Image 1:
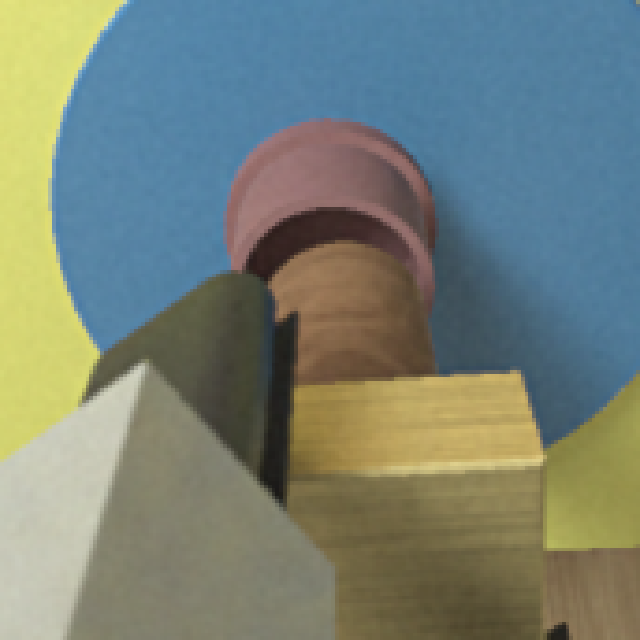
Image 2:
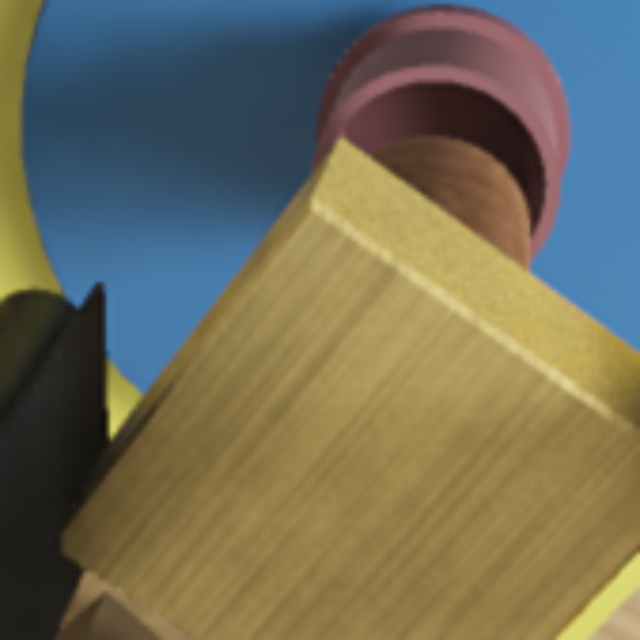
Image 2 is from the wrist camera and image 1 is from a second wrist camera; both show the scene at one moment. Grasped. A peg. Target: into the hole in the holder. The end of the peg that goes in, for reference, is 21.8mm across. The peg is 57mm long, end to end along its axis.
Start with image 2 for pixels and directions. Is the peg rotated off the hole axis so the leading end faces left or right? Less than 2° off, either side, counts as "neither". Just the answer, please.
neither
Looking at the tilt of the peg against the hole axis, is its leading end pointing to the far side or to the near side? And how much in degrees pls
0.2° to the near side
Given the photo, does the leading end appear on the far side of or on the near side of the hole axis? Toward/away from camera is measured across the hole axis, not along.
Far side
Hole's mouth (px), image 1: [331, 290]
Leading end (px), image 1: [343, 317]
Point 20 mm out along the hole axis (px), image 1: [332, 363]
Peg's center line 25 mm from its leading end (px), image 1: [349, 425]
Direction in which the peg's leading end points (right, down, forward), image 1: [-0.02, -0.34, 0.94]
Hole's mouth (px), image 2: [435, 186]
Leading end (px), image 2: [429, 231]
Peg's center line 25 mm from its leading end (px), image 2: [409, 326]
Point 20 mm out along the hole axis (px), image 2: [426, 249]
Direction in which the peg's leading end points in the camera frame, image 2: [0.05, -0.31, 0.95]
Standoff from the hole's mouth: 9.8 mm
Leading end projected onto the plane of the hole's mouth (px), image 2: [434, 201]
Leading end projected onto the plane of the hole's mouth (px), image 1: [342, 283]
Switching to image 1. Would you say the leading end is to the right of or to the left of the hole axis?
Right
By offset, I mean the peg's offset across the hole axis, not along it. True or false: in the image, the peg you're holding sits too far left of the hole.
False
